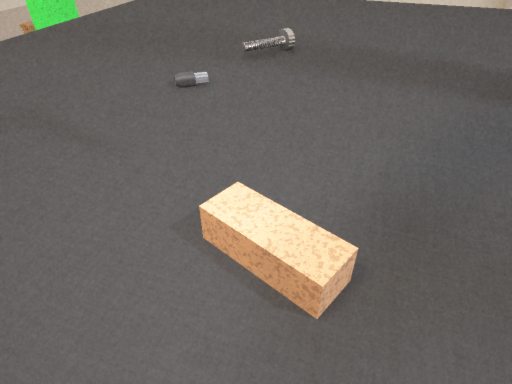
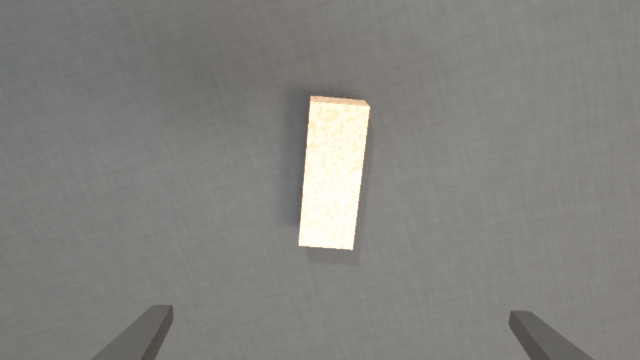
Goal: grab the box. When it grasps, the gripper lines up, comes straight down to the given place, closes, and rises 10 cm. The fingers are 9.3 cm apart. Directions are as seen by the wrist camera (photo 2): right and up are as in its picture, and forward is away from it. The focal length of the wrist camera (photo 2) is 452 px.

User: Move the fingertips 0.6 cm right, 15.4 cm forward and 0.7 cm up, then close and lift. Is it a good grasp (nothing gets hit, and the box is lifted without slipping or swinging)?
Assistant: Yes
